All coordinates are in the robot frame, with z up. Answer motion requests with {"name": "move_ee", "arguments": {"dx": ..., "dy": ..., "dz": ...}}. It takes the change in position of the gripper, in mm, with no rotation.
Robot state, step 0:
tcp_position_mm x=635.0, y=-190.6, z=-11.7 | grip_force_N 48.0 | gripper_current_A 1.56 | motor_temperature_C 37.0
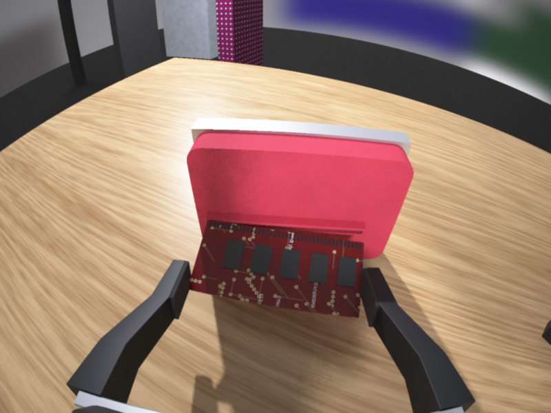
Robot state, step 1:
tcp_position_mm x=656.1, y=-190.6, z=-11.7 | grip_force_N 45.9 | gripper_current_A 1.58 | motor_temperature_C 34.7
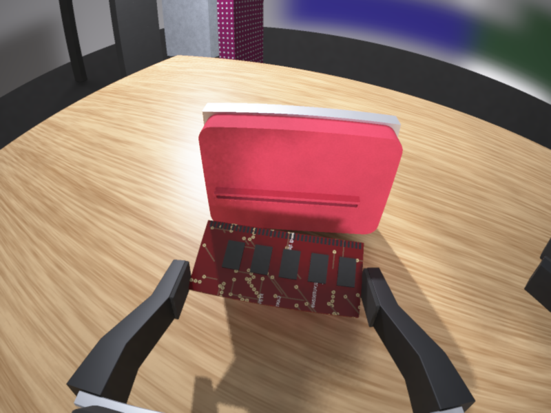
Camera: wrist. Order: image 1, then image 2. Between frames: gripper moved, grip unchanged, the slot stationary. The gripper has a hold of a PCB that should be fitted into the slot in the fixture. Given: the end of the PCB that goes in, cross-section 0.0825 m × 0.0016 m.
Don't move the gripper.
{"name": "move_ee", "arguments": {"dx": 0.0, "dy": 0.0, "dz": 0.0}}
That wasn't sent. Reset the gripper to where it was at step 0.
{"name": "move_ee", "arguments": {"dx": -21.1, "dy": 0.0, "dz": 0.0}}
